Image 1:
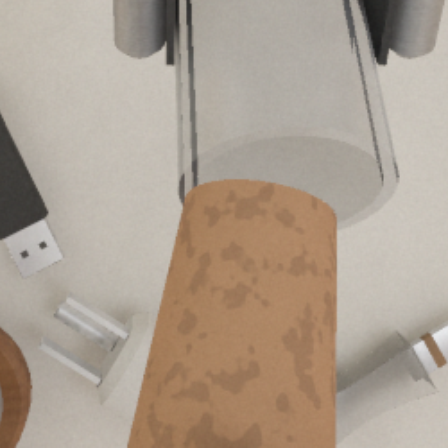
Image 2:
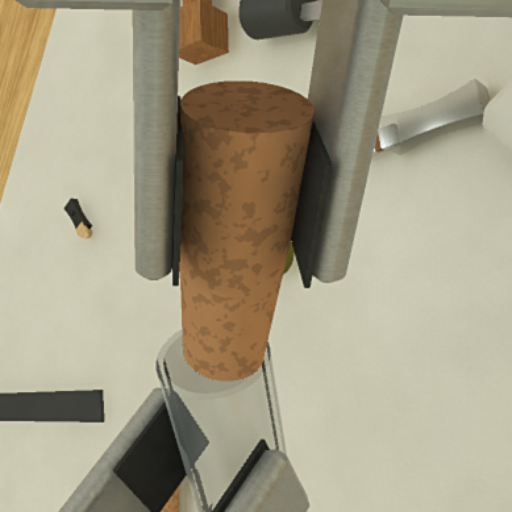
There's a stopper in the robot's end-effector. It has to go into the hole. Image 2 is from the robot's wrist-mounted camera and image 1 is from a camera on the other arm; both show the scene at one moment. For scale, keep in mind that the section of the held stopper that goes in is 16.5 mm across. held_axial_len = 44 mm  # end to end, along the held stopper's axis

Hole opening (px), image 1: [287, 188]
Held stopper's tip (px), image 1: [259, 211]
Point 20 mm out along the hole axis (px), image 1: [313, 414]
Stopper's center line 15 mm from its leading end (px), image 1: [239, 383]
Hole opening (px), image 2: [212, 356]
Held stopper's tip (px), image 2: [223, 351]
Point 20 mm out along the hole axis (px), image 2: [191, 264]
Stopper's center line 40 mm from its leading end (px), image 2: [243, 135]
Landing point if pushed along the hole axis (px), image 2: [225, 361]
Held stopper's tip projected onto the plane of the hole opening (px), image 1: [257, 190]
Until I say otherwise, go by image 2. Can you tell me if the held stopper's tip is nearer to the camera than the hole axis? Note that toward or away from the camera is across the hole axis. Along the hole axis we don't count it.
Yes
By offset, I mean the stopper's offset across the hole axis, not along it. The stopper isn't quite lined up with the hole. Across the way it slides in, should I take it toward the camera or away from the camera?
away
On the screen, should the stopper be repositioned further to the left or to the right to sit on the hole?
It should be repositioned further to the left.
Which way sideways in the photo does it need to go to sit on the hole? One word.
left
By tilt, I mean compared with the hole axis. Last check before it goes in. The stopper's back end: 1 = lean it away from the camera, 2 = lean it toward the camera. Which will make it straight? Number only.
1
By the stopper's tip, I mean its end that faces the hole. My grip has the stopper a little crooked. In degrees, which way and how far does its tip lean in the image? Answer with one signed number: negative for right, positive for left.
12.7°
